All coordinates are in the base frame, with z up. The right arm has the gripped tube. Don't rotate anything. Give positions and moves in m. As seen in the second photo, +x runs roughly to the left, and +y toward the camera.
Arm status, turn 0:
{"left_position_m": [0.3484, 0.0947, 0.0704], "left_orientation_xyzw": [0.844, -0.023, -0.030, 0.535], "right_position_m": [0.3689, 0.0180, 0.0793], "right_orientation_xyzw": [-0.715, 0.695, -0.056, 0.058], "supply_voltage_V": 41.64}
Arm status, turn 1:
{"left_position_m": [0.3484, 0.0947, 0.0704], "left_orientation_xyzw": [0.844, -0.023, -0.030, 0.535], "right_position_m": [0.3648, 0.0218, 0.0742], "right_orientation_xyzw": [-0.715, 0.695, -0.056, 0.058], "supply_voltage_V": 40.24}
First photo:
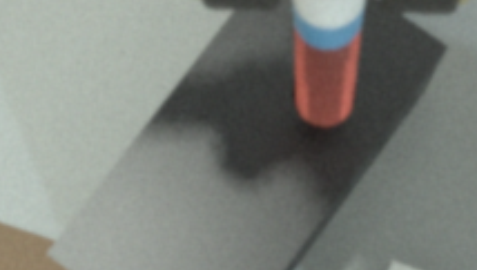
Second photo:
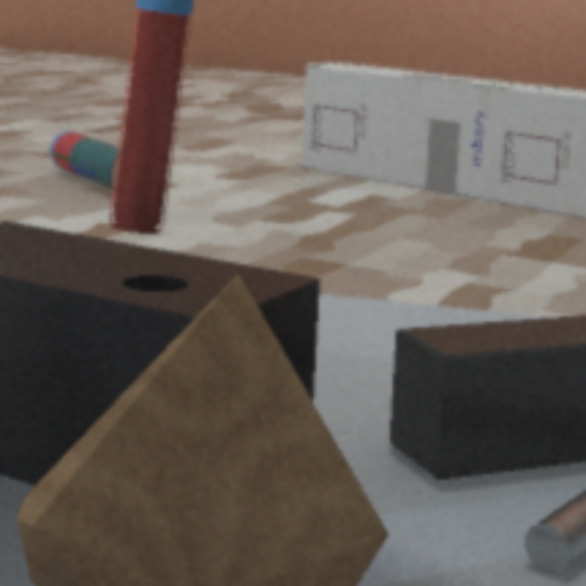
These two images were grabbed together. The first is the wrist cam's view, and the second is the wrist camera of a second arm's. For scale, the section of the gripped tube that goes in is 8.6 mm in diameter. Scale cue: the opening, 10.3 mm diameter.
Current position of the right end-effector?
[0.3648, 0.0218, 0.0742]

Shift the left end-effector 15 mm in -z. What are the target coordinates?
[0.3484, 0.0947, 0.0554]
